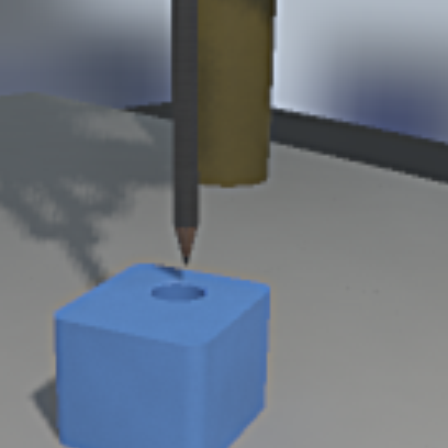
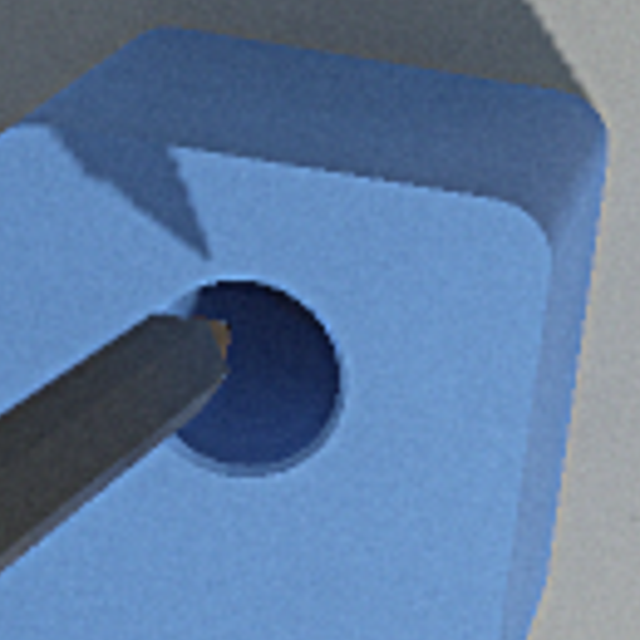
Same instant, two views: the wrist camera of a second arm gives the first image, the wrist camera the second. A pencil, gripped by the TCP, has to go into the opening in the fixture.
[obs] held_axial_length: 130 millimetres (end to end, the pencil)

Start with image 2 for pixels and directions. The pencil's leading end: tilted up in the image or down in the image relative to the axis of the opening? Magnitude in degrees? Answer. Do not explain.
down, 4°

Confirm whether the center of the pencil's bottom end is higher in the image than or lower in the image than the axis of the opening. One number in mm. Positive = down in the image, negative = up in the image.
-6.4

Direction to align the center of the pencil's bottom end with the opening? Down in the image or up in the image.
down

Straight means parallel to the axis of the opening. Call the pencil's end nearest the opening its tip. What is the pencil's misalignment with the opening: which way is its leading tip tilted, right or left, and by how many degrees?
Right, 3 degrees

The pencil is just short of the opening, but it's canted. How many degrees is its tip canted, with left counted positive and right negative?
-3°
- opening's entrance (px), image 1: [178, 290]
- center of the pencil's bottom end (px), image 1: [186, 265]
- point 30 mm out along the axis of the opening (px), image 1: [179, 195]
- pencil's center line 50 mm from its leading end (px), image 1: [185, 103]
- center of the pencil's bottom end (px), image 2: [225, 326]
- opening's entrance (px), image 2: [240, 376]
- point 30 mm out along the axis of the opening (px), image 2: [141, 504]
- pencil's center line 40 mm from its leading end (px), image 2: [45, 458]
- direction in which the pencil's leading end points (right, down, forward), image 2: [0.09, -0.16, 0.98]
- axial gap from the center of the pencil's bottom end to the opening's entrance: 6.1 mm
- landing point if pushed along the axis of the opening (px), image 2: [243, 304]
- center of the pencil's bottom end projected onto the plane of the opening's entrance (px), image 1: [185, 284]
